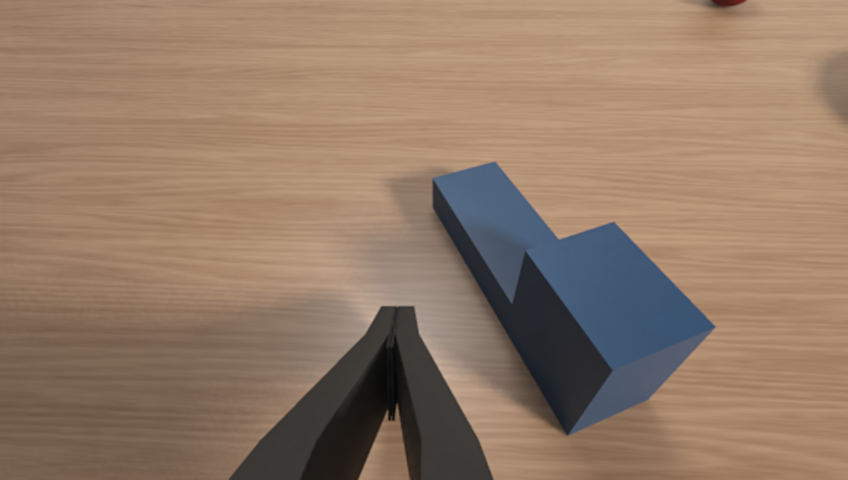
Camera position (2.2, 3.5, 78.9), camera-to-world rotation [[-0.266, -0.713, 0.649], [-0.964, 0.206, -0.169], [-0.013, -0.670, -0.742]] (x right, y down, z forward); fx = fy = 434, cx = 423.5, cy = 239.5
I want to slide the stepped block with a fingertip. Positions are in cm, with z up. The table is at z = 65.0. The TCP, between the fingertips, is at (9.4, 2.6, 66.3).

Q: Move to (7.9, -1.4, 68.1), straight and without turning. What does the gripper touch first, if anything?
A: The stepped block
